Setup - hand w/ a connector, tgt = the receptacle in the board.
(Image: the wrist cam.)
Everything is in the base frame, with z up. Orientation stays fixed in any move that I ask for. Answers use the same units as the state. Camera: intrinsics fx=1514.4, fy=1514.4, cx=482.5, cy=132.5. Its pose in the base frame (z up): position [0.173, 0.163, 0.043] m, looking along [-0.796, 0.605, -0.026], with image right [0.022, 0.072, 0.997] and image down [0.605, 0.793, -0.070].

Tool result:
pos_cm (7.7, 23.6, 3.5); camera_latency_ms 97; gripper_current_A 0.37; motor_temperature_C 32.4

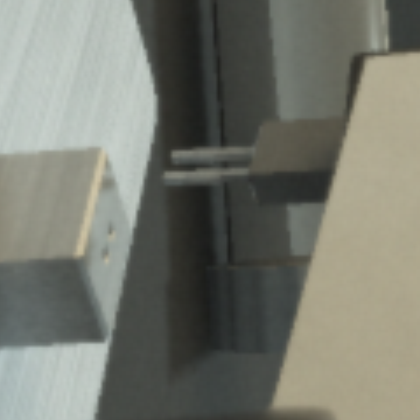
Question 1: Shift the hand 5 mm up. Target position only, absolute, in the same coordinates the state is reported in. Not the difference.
(7.7, 23.6, 4.0)
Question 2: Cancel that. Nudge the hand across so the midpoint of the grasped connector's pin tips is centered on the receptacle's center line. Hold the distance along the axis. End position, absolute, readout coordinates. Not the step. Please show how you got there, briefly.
Now at (7.7, 23.6, 3.5)
Move by (0.8, 0.1, 0.0)
x: 7.7 + 0.8 = 8.5
y: 23.6 + 0.1 = 23.7
z: 3.5 + 0.0 = 3.5
Answer: (8.5, 23.7, 3.5)
